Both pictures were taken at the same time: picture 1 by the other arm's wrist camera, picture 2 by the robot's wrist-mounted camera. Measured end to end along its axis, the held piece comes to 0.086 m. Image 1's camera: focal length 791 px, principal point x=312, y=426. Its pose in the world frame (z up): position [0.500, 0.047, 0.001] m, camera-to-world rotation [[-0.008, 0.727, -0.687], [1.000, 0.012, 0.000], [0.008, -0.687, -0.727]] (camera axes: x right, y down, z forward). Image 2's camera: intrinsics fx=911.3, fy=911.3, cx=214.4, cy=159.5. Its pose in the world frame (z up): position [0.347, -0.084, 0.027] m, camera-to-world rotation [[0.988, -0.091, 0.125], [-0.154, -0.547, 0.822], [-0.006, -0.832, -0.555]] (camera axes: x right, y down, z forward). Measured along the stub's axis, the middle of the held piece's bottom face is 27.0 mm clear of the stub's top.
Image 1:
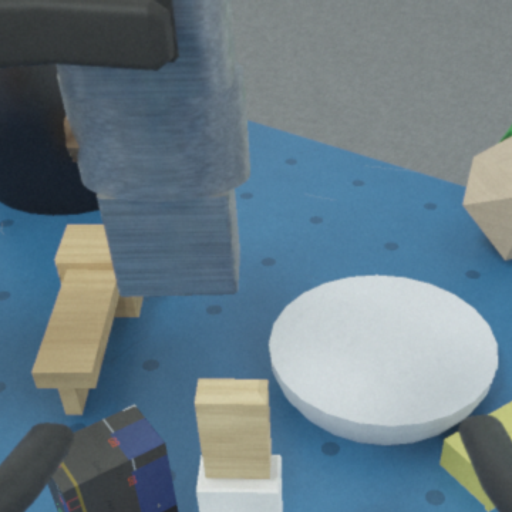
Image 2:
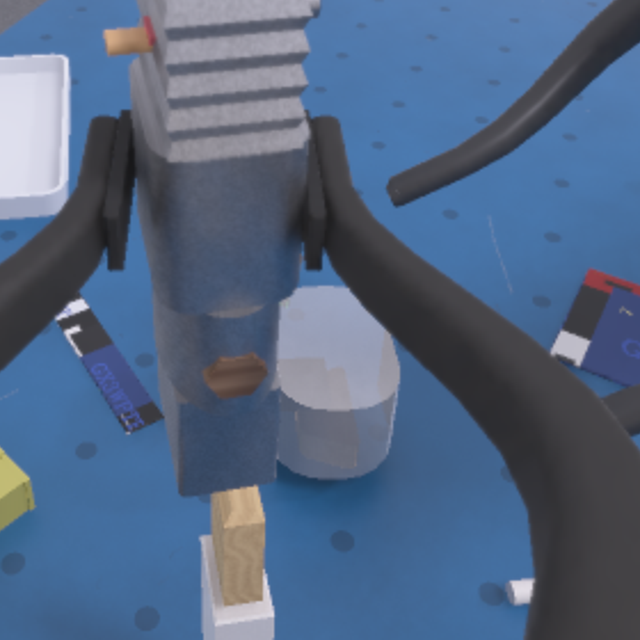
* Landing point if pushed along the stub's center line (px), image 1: x=194, y=368
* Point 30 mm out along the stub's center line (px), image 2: x=238, y=375
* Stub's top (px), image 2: x=237, y=482
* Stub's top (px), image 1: x=231, y=385
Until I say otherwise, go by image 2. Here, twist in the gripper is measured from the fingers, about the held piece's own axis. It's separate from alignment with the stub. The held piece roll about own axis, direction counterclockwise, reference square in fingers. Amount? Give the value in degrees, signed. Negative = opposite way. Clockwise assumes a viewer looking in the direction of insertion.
11
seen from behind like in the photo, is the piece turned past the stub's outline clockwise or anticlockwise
anticlockwise
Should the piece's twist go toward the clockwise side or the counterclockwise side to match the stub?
clockwise
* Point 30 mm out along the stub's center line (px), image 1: x=221, y=278
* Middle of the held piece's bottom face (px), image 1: x=181, y=273
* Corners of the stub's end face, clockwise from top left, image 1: x=205, y=379, x=258, y=379, x=257, y=392, x=203, y=391
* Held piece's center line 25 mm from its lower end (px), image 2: x=214, y=325
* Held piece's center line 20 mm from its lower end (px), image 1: x=168, y=187
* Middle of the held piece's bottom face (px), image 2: x=214, y=431
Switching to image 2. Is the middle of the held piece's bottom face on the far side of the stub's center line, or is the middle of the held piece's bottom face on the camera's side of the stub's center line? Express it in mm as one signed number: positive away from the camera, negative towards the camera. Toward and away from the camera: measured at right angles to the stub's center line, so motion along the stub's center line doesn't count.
-10.0
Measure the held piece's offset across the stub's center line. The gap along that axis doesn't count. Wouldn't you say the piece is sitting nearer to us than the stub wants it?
Yes
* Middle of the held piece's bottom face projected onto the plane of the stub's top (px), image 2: x=215, y=527
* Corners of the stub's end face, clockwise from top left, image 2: x=221, y=457, x=241, y=455, x=253, y=507, x=232, y=510
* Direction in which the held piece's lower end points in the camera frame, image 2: [0.00, 0.83, 0.56]
